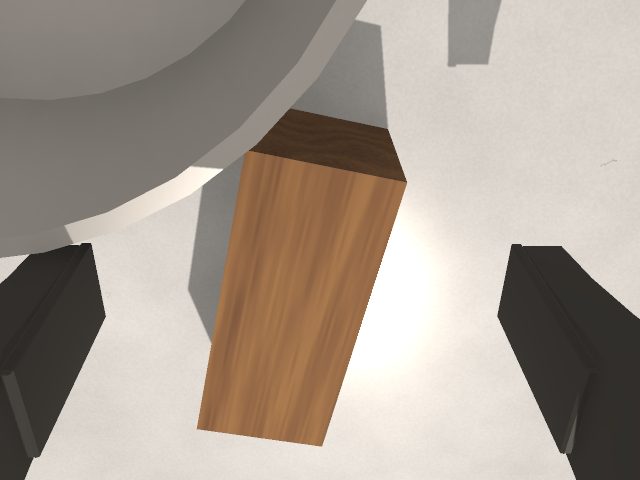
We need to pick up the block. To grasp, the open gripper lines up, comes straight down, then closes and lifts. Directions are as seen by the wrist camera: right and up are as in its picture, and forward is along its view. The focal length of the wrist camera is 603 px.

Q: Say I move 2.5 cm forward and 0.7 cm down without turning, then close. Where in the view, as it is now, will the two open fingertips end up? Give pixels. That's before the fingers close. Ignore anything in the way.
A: [140, 304] and [469, 304]

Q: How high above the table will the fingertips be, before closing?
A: 2.8 cm

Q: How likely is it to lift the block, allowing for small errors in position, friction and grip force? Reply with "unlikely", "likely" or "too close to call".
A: too close to call
